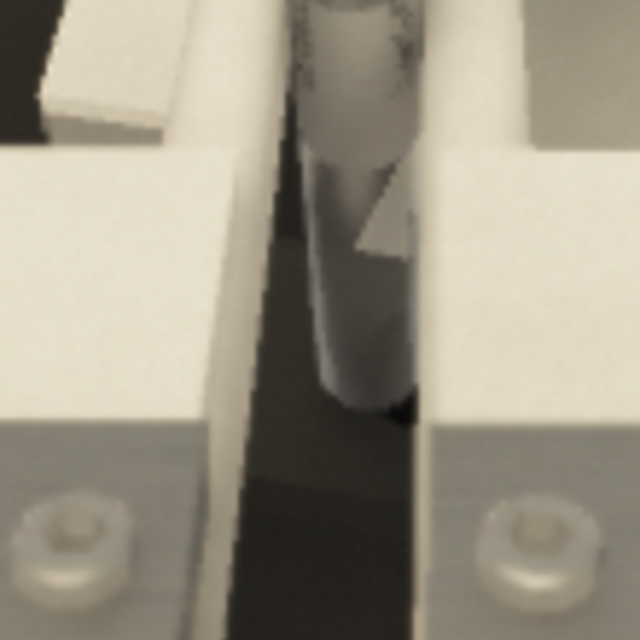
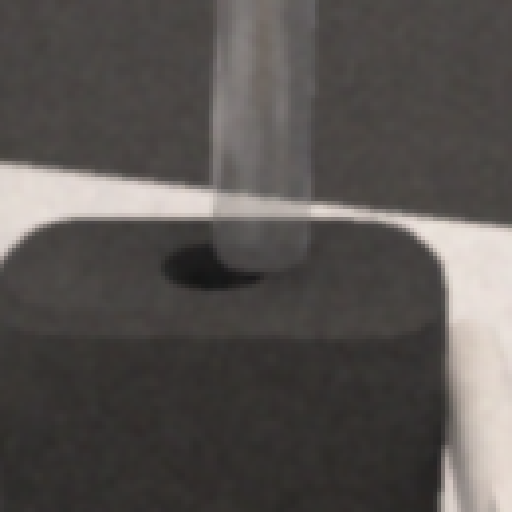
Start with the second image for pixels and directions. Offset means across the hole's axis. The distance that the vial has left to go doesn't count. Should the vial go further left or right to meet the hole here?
left

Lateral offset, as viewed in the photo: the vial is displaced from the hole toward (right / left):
Right
